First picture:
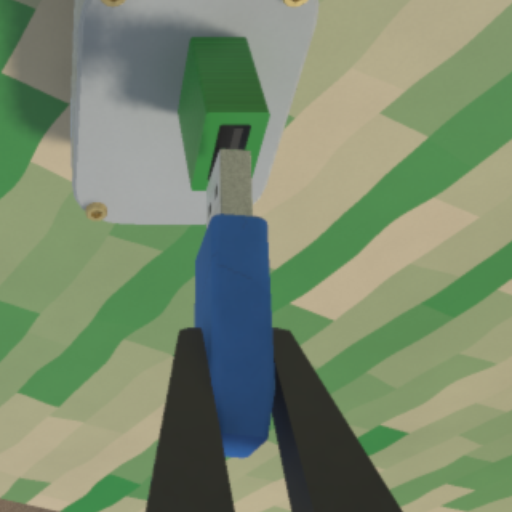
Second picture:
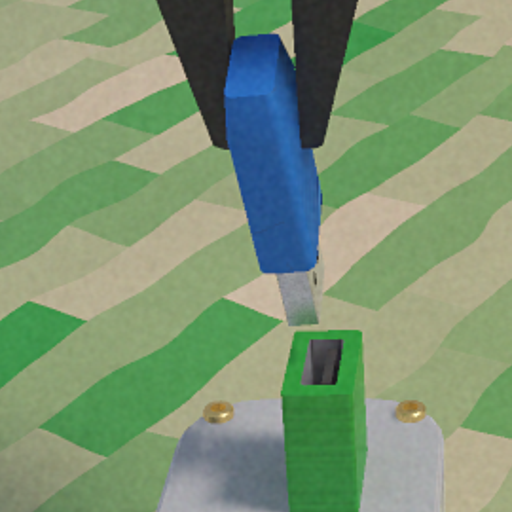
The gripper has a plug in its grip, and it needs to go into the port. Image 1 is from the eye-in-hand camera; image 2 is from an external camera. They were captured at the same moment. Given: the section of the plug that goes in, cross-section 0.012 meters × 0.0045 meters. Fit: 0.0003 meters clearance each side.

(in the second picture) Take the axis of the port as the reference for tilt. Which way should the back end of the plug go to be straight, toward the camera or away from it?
Away from the camera, by 14°.

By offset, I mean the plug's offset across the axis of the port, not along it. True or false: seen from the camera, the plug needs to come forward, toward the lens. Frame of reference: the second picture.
True

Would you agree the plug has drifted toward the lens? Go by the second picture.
No

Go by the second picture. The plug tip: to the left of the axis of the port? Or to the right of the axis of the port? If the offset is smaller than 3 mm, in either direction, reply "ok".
ok

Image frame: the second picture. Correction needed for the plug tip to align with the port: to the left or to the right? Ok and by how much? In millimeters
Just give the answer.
1.7 mm right

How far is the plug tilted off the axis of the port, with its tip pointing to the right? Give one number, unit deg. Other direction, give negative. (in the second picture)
7

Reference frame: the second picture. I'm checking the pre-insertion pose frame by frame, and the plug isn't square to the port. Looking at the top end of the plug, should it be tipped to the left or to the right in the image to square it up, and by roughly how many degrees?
To the right, about 7°

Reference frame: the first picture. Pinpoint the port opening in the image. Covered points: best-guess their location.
(228, 153)

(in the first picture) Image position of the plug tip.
(227, 170)

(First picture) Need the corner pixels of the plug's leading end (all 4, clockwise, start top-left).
(219, 147), (251, 149), (234, 190), (206, 188)

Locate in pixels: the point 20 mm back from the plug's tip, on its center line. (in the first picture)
(229, 290)

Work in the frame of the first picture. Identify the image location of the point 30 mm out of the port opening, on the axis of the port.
(263, 301)

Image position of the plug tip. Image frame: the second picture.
(307, 296)

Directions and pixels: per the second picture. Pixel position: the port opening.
(322, 361)

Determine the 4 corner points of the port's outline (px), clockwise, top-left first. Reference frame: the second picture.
(309, 339), (344, 338), (336, 385), (299, 385)

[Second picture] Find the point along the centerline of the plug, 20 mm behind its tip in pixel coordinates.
(282, 191)

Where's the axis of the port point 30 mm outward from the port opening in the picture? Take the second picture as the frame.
(311, 172)

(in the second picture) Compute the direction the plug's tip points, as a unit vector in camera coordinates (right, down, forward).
[0.09, 0.77, 0.63]

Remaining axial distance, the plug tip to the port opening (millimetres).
8.3 mm

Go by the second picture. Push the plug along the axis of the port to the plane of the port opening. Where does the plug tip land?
(310, 346)

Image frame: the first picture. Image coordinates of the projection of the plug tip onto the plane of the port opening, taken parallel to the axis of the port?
(219, 134)

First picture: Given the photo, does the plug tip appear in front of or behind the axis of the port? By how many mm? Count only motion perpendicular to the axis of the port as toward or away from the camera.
4.7 mm in front

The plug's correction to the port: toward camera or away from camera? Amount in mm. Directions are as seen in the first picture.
Away from camera, 4.7 mm.

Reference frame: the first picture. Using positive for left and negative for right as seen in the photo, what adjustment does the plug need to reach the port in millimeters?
-0.7 mm

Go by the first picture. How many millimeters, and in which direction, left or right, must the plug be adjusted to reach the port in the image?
0.7 mm, right
